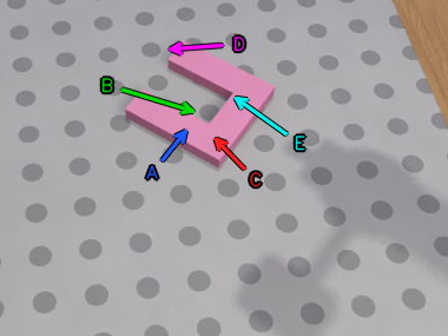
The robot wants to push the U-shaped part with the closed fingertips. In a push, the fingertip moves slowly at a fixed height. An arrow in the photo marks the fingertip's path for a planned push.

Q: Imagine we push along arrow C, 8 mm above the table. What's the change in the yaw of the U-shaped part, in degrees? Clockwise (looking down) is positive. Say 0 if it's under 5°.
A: 13
